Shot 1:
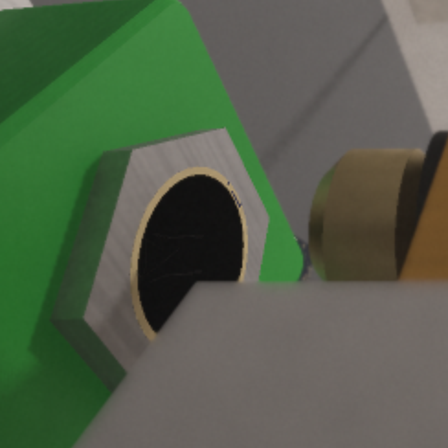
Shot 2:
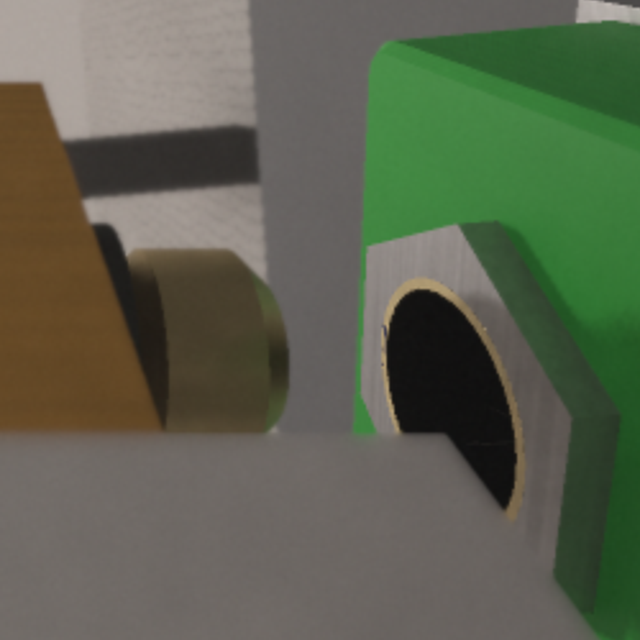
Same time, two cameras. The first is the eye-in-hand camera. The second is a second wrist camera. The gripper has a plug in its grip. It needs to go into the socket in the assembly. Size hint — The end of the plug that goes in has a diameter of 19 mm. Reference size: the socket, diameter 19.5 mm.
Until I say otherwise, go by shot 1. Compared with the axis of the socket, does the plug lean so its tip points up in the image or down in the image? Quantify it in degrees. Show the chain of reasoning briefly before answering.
Tip at (329, 222)
10 mm back along its center line: (406, 222)
If it were straight, that would be at (405, 216)
The difference has a component of 5.5 px down in the image
At about 7.94 px/mm, that's 5.5 / 7.94 = 0.7 mm
Its rear end leans asin(0.7 / 10) = 4° that way, so its tip points up in the image
Answer: up, 4°
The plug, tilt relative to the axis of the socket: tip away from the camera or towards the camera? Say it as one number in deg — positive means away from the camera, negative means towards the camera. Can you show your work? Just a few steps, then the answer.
If it were straight, the plug would be seen about 66° from end-on
It's seen about 70° from end-on
Its rear end leans 70 - 66 = 4° away from the camera, so its tip points towards the camera
Answer: -4
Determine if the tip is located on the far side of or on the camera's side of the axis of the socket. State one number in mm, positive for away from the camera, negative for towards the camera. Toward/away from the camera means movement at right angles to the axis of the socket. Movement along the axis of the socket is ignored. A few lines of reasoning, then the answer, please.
Shot 1: tip at (329, 222), socket at (196, 256)
Shot 2: tip at (260, 350), socket at (443, 402)
Let g be the gap along the axis, d the offset away from shot 1's camera, and s the offset downward in shot 1
s ≈ -3.0 mm
In shot 1 it looks 14.6 mm out along the axis: 0.83 g + 0.55 d + 0.01 s = 14.6
In shot 2 it looks -5.9 mm across the axis (down is positive): -0.99 d - 0.15 s = -5.9
Solving: g = 13.4 mm, d = 6.4 mm
Answer: 6.4
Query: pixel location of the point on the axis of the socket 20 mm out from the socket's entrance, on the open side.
(360, 245)
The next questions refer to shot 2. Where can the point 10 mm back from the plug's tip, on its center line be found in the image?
(152, 350)
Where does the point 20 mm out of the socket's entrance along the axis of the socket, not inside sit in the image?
(210, 421)
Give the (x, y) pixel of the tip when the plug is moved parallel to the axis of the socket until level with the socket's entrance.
(404, 338)
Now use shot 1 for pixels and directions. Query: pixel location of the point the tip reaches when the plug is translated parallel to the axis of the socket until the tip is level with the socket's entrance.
(229, 229)
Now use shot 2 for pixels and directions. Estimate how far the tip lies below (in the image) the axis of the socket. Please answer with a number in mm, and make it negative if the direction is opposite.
-5.7
